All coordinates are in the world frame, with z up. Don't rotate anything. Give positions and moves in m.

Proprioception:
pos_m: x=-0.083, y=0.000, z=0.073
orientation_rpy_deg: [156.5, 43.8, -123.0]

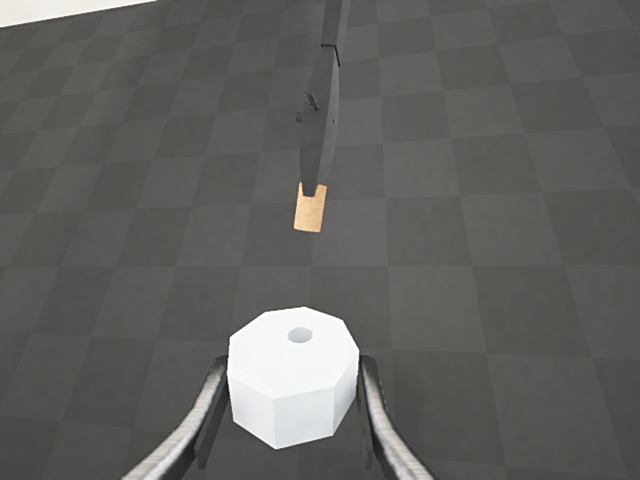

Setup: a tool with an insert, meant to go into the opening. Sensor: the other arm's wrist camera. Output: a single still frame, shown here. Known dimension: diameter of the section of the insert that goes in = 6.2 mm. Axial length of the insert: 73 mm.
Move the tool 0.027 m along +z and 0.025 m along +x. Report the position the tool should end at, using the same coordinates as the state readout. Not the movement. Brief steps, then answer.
Now at x=-0.083, y=0.000, z=0.073
Move by x=0.025, y=0.000, z=0.027
x: -0.083 + 0.025 = -0.058
y: 0.000 + 0.000 = 0.000
z: 0.073 + 0.027 = 0.100
So: x=-0.058, y=0.000, z=0.100
